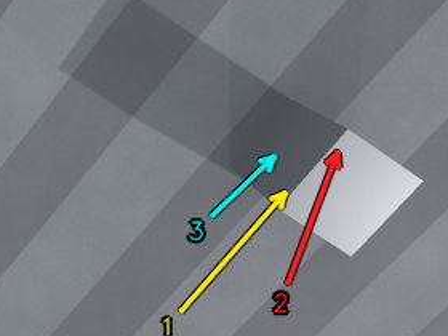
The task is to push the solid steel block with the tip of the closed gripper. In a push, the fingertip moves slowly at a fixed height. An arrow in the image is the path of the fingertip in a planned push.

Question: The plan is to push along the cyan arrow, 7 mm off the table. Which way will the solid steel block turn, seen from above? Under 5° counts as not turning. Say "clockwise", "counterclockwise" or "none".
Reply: clockwise
